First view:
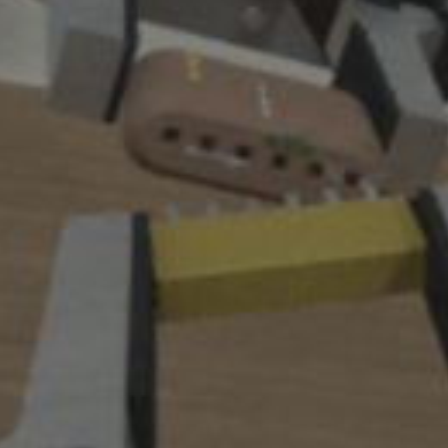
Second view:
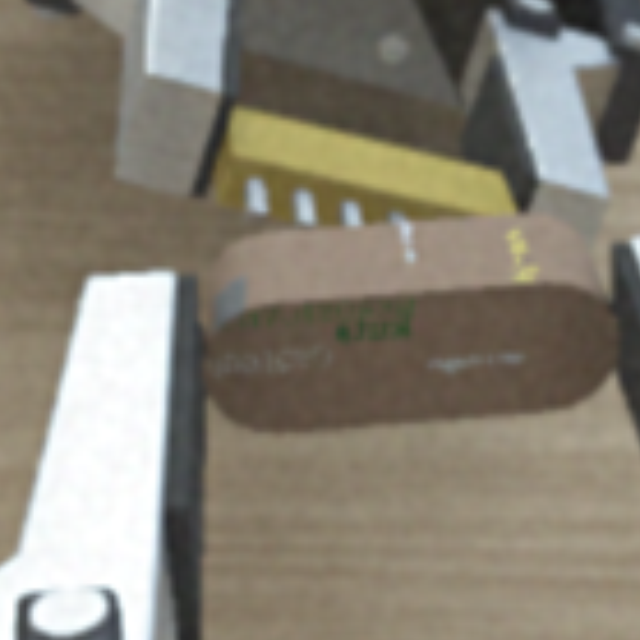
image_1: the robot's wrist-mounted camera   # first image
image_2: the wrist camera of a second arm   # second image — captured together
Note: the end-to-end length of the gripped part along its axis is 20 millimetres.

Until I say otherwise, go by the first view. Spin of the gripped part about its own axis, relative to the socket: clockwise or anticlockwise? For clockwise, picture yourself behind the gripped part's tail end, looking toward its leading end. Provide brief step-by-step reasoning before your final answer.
Across its leading end, its midline runs from [166, 213] to [373, 189]
Matched to the socket, that would run from [170, 179] to [368, 222]
So it's rolled about 20° anticlockwise
So: anticlockwise
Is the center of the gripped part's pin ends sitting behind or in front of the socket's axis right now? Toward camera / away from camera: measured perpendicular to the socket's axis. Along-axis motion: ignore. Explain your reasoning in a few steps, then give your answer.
The first view: leading end at [271, 201], socket at [262, 159]
The second view: leading end at [378, 246], socket at [393, 270]
Let g be the gap along the axis, d the offset away from the first view's camera, and s the offset to the right in the first view
s ≈ 0.0 mm
In the first view it looks 5.4 mm out along the axis: 0.45 g + 0.9 d = 5.4
In the second view it looks 2.6 mm out along the axis: 0.47 g - 0.73 d + 0.5 s = 2.6
Solving: g = 8.4 mm, d = 1.8 mm
So: behind
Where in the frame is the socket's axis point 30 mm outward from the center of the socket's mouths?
[286, 276]
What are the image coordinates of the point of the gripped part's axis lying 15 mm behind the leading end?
[288, 262]
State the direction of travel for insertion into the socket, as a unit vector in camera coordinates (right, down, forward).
[-0.11, -0.31, 0.95]
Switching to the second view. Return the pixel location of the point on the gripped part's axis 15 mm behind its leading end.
[363, 183]
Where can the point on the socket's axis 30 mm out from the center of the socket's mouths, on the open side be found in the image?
[371, 143]
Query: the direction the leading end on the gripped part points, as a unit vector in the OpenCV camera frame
[0.11, 0.32, -0.94]
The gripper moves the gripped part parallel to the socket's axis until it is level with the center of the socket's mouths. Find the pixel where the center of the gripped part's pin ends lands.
[384, 286]
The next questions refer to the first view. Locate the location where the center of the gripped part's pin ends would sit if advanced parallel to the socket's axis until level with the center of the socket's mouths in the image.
[264, 171]
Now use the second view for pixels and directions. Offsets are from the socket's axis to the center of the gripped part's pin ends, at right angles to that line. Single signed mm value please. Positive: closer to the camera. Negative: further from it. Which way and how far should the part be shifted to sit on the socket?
1.5
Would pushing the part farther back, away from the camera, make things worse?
Yes
